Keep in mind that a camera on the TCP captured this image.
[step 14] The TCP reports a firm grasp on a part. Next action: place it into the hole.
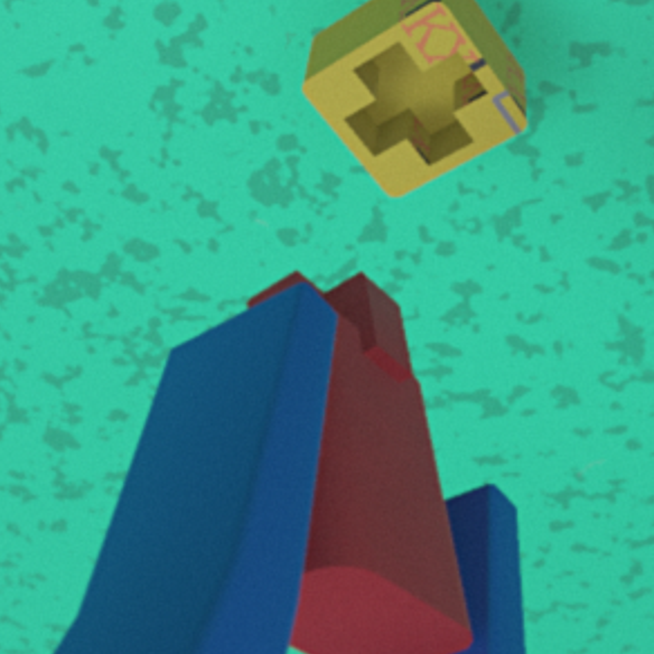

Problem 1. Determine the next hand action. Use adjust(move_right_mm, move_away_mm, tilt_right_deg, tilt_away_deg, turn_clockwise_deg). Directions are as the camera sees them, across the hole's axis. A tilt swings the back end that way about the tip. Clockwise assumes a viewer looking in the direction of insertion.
adjust(7.7, -6.5, -12, -6, 0)
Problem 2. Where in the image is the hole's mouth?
(414, 106)
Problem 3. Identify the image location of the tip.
(318, 320)
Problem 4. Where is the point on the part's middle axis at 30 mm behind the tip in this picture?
(354, 581)
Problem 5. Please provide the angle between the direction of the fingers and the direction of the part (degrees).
13.3 deg
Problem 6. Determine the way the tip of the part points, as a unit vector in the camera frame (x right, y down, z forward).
[-0.09, -0.77, 0.63]
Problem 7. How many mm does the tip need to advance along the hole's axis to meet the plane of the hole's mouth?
31 mm
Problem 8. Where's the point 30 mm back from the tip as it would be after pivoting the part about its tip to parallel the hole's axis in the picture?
(282, 559)
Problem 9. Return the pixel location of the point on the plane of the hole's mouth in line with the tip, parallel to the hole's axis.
(344, 146)
